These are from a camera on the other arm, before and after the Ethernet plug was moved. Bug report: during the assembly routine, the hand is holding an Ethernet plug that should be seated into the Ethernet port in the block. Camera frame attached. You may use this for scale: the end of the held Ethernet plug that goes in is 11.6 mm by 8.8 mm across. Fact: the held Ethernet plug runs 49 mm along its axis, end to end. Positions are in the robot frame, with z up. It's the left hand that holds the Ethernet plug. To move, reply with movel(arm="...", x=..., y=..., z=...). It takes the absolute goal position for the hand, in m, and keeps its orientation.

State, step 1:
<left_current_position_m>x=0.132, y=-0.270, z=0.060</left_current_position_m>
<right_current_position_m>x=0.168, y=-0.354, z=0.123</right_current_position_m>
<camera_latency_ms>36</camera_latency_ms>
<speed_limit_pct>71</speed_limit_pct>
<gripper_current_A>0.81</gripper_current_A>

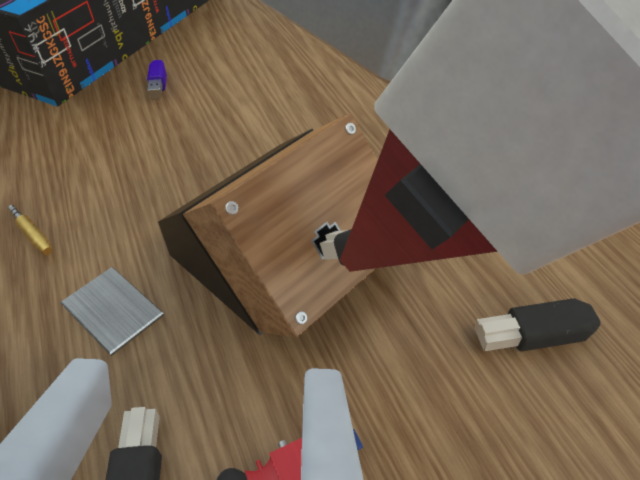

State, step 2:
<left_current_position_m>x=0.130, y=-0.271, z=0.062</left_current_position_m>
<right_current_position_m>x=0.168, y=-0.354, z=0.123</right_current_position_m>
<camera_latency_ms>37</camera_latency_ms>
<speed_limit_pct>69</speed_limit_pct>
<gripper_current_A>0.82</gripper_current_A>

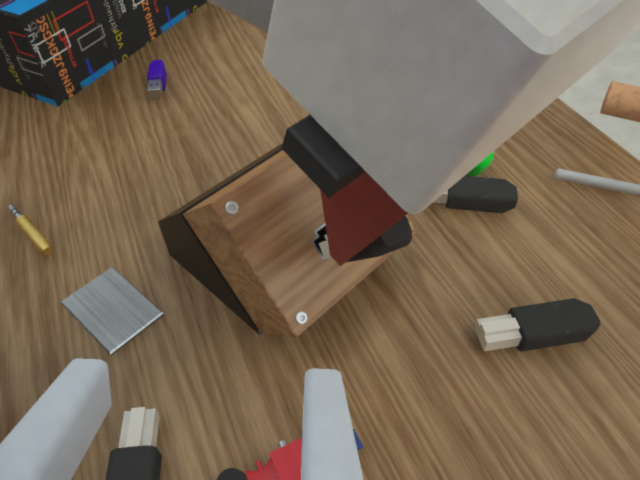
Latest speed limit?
69%
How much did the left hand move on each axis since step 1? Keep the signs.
x=-0.002, y=-0.001, z=0.002
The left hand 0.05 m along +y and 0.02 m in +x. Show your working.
Now at x=0.130, y=-0.271, z=0.062
Move by x=0.020, y=0.050, z=0.000
x: 0.130 + 0.020 = 0.150
y: -0.271 + 0.050 = -0.221
z: 0.062 + 0.000 = 0.062
Answer: movel(arm="left", x=0.150, y=-0.221, z=0.062)
